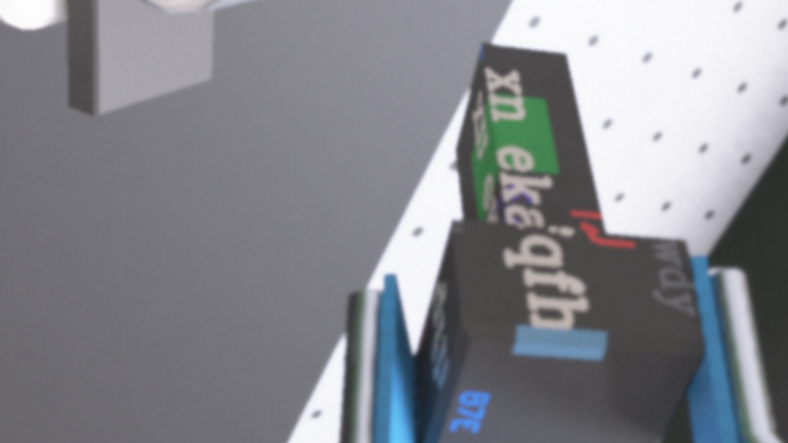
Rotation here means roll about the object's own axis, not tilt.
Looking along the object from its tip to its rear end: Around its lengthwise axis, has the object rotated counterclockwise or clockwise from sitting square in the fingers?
counterclockwise

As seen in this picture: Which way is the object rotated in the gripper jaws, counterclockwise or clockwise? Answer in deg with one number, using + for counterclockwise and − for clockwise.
-16

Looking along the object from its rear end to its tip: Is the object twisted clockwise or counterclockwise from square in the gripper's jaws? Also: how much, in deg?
16° clockwise

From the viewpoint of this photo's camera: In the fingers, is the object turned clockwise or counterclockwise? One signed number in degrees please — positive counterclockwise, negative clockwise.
-16
